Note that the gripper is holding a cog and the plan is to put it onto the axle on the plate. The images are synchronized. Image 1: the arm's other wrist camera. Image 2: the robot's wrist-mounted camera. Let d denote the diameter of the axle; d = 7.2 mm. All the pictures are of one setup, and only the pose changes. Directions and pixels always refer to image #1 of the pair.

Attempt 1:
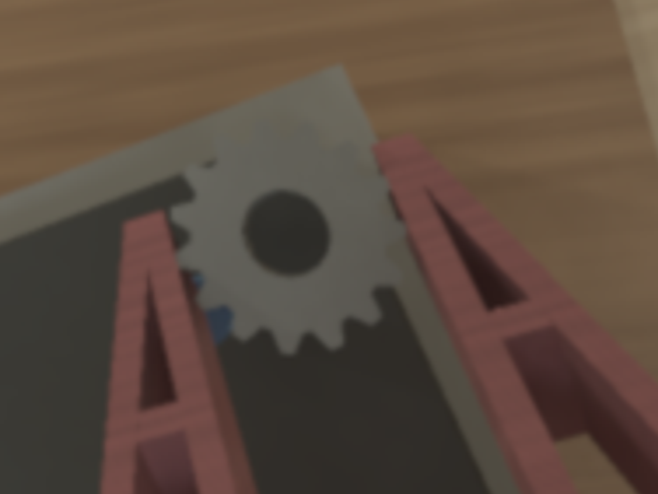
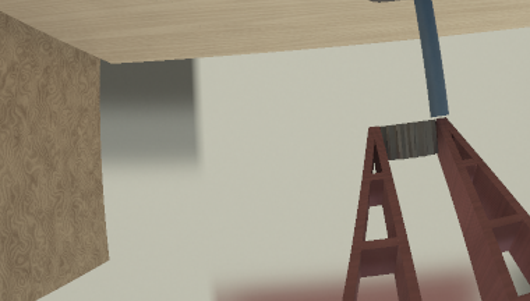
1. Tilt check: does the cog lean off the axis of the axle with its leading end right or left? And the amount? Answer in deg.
0.0°
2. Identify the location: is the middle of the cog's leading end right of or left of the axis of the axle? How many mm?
Right, 10.3 mm
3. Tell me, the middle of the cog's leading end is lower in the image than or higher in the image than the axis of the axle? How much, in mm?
Higher, 8.4 mm
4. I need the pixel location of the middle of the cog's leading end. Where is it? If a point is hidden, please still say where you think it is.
[288, 233]
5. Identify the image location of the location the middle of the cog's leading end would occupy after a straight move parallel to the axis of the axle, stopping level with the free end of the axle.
[288, 233]
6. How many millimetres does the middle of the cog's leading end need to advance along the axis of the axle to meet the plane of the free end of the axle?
0.9 mm

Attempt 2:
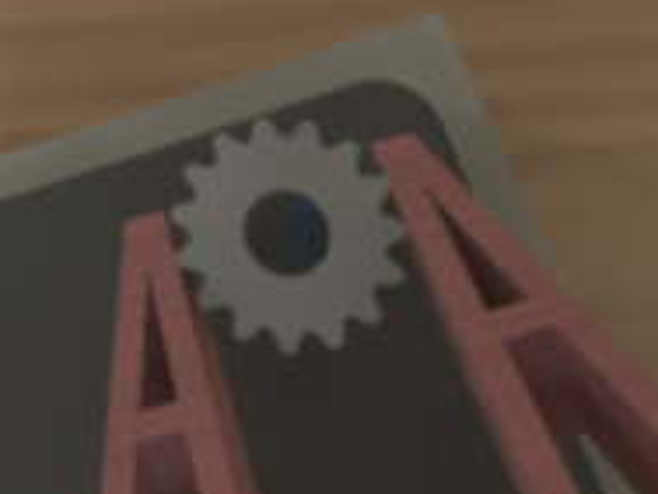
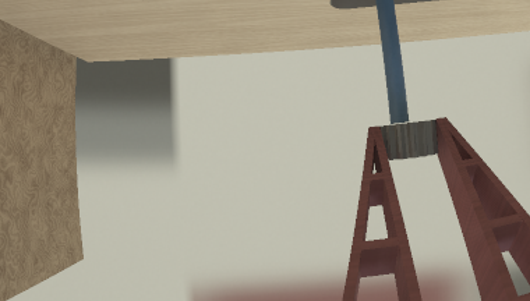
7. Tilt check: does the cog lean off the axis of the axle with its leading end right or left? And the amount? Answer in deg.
Left, 0.4°
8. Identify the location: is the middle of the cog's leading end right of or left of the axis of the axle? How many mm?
Left, 2.9 mm
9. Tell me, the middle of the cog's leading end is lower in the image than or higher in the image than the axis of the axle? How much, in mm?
Lower, 0.2 mm
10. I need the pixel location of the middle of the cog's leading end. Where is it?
[287, 233]
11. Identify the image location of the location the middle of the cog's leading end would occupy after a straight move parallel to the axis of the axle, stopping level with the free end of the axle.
[287, 233]
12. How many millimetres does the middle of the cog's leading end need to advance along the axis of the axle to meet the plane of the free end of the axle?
0.5 mm

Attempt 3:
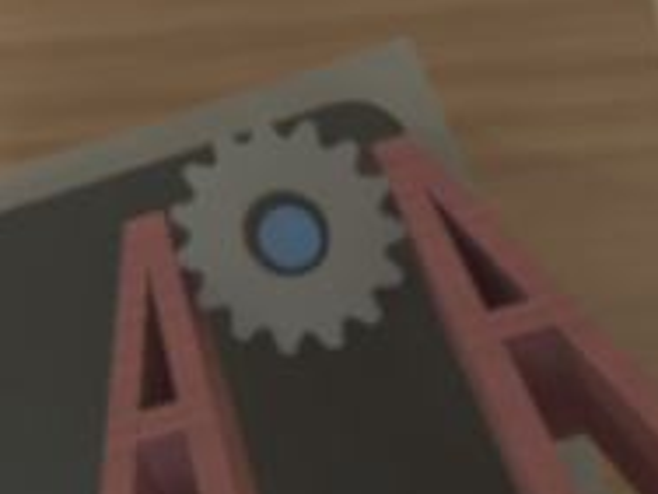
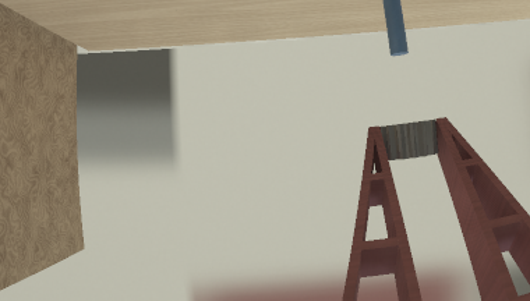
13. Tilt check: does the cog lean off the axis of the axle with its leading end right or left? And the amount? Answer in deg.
0.0°
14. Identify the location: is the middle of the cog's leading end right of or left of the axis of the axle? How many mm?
Right, 0.4 mm
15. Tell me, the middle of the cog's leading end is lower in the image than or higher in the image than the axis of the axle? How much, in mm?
Higher, 0.3 mm
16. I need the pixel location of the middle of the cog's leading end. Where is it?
[288, 233]
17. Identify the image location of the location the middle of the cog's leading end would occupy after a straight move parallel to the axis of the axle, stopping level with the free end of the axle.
[292, 234]
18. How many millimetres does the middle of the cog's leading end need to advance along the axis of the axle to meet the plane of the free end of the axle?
27.2 mm

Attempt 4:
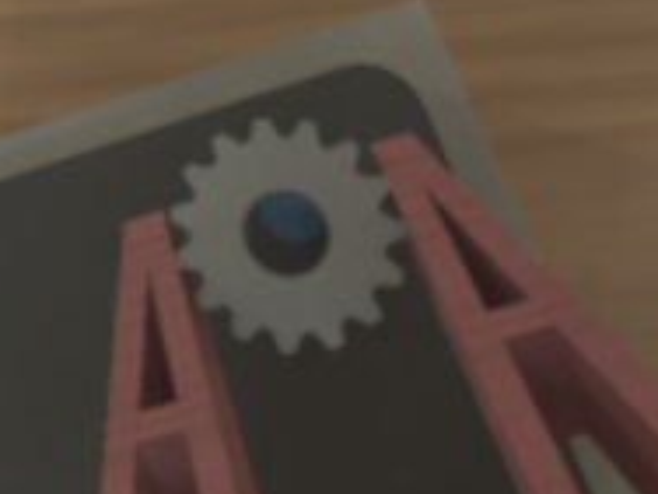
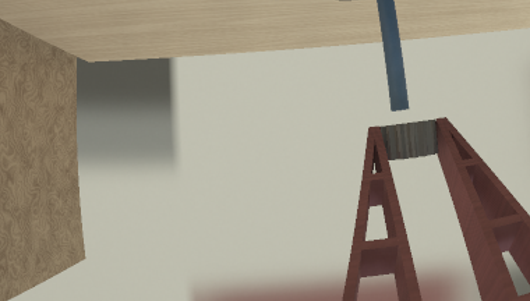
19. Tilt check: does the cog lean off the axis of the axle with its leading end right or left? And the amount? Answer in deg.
Left, 0.1°
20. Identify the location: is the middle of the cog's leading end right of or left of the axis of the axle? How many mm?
Left, 0.6 mm
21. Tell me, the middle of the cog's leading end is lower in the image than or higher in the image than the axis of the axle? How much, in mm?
Lower, 2.8 mm
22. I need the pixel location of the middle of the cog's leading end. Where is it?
[288, 233]
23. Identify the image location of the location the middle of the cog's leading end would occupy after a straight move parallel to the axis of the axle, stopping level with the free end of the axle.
[289, 233]
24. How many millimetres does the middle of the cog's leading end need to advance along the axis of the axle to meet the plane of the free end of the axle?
5.4 mm
